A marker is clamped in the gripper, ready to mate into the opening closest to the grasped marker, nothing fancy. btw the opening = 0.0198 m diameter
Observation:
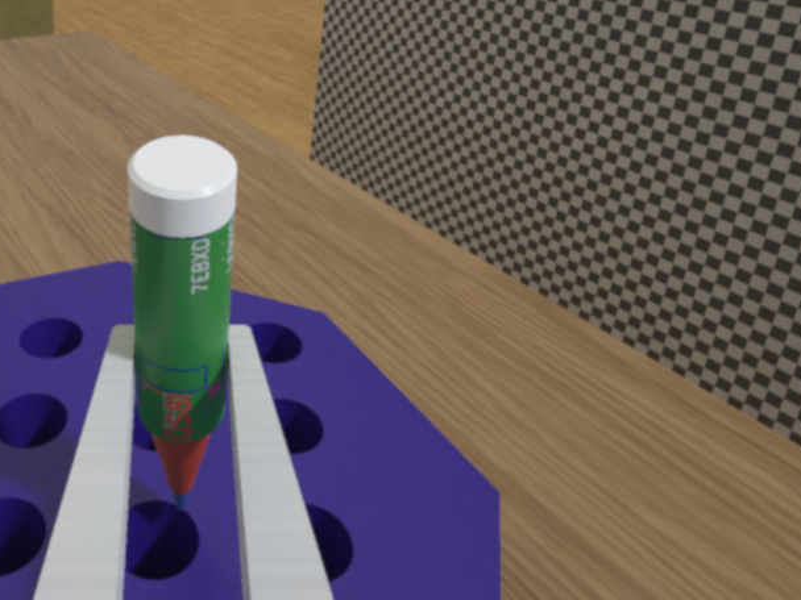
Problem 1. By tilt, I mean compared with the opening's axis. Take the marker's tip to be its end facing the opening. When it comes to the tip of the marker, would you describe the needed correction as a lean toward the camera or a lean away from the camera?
Toward
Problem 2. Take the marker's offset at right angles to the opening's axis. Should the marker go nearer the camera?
Yes
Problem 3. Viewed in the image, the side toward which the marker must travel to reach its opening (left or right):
Left
